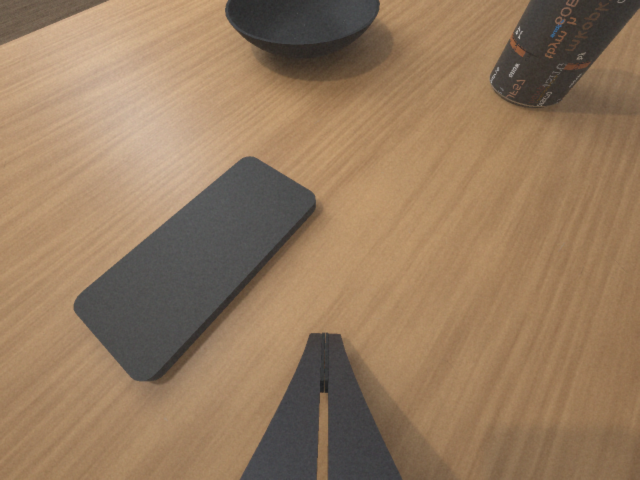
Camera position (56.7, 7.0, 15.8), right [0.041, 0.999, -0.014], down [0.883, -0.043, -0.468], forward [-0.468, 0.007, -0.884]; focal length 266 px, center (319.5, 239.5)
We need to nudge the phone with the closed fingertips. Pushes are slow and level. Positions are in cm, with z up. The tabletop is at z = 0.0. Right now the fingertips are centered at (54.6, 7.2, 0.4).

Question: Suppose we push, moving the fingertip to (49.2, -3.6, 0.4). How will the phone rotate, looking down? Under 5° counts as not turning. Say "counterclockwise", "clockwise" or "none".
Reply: clockwise

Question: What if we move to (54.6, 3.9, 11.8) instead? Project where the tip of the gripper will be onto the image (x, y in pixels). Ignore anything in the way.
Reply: (132, 250)
